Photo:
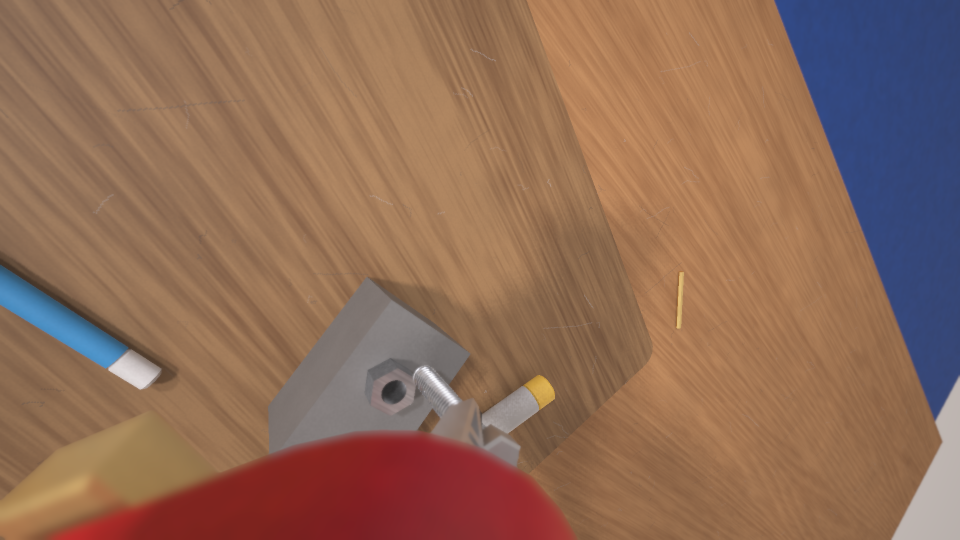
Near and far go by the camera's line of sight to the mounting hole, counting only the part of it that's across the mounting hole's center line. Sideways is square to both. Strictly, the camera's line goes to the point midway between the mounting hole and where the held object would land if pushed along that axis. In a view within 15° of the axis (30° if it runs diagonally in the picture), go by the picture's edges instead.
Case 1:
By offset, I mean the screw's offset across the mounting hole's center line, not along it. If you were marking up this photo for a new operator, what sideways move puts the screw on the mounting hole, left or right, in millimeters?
Left, 10.9 mm

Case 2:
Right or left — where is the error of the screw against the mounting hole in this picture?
Right
